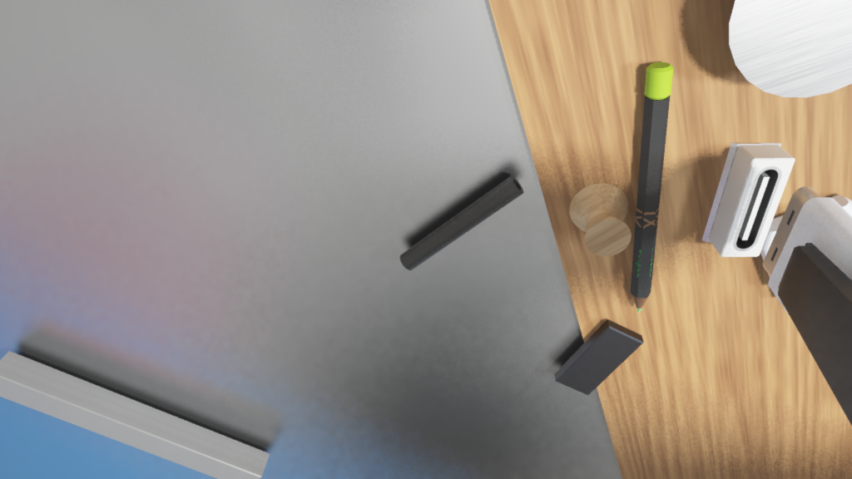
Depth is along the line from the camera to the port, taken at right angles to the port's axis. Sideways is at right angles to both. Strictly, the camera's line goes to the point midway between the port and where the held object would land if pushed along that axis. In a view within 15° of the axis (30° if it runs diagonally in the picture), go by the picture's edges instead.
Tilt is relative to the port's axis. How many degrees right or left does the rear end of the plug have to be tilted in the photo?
2.5° right.

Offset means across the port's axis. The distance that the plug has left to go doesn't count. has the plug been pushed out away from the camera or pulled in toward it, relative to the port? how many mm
pulled in toward the camera, 4 mm

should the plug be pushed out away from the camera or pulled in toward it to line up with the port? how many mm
pushed out away from the camera, 4 mm

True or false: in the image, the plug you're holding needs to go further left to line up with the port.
True

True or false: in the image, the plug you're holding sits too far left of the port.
False

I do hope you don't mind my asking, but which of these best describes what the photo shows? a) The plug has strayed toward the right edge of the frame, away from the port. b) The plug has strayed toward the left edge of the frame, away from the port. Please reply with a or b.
a
